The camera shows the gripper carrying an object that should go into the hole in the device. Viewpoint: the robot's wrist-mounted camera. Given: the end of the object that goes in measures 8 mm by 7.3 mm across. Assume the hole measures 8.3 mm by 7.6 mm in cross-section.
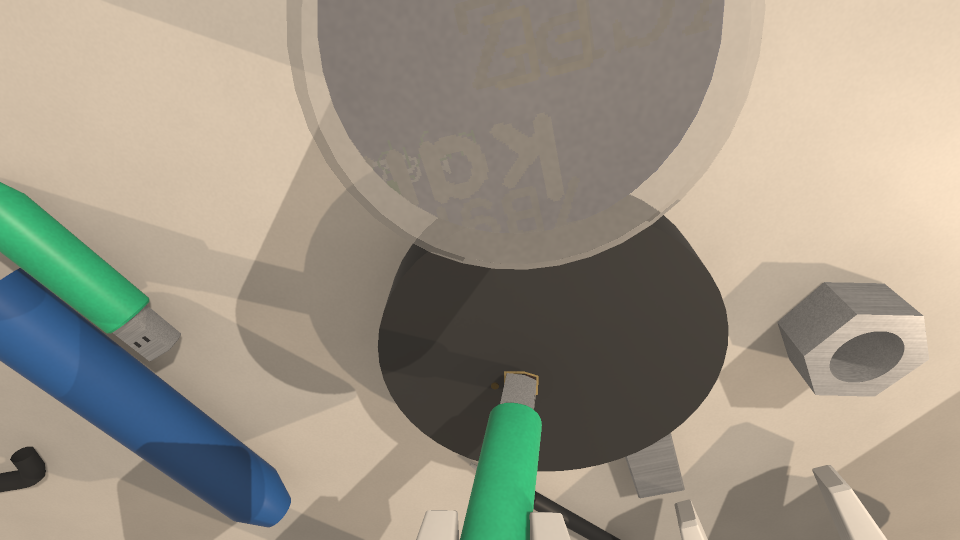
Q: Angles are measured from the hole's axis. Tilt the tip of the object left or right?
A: Left
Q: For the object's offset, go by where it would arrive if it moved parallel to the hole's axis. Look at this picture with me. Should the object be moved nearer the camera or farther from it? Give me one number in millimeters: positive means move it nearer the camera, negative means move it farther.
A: -1.7 mm
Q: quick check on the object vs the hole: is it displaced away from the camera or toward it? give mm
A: toward the camera, 1.7 mm
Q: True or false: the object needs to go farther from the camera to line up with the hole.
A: True
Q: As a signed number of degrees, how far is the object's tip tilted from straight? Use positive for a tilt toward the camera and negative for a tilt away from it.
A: -5°
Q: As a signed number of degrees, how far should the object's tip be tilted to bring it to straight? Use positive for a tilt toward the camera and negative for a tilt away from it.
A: +5°
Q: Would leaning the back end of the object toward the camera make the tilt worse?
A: Yes
